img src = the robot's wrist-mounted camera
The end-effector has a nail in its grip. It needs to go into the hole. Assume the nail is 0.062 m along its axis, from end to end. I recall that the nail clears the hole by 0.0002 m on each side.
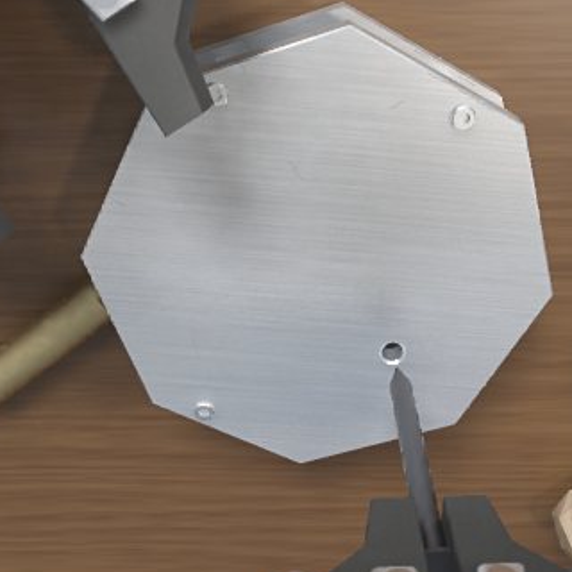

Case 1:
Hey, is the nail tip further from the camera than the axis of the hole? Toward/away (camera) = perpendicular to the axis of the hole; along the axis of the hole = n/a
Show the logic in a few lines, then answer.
Tip at (397, 368), hole at (392, 353)
Gap along the axis ≈ 10.6 mm
Pushed straight in, it lands at (392, 344)
Its miss has a component of 8.9 px nearer to the camera
Scale that way ≈ 3.7 px/mm
Offset = 8.9 / 3.7 = 2.4 mm
Answer: No
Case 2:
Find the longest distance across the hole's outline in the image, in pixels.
22
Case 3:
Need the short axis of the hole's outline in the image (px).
18
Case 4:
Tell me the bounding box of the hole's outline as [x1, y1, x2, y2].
[381, 343, 403, 362]
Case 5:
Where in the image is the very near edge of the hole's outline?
(390, 344)
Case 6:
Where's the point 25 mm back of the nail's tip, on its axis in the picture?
(410, 436)
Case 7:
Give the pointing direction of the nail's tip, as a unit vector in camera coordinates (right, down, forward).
[-0.02, -0.53, 0.85]
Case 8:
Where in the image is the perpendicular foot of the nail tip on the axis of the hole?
(397, 377)
